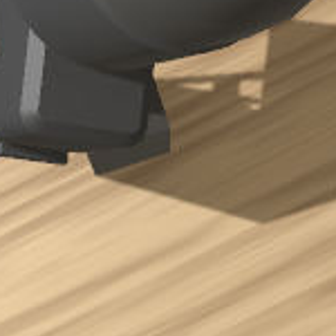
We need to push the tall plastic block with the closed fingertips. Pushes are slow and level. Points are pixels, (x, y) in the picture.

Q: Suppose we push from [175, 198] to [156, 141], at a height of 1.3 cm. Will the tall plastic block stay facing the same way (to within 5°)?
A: No.
